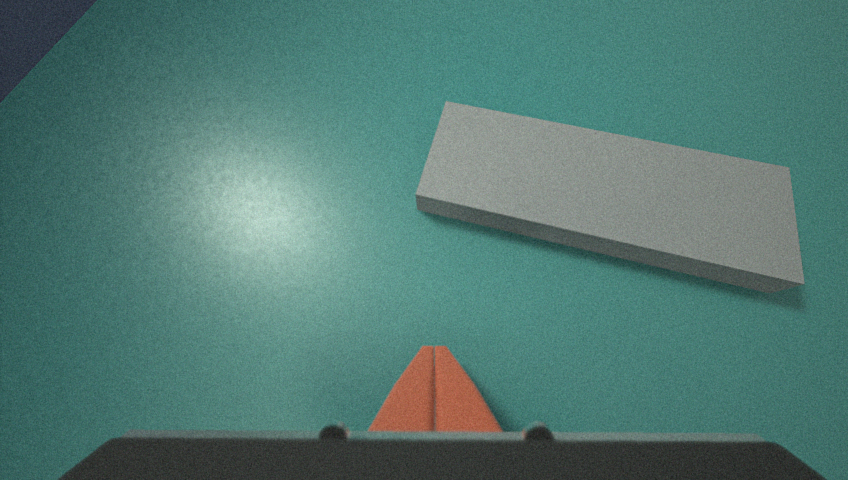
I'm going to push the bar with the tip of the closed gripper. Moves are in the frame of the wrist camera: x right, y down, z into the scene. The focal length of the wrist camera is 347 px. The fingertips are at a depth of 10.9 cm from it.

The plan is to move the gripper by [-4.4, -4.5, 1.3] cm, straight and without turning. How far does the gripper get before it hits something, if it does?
All the way

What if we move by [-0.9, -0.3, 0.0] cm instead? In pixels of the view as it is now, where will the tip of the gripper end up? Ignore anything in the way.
[405, 347]
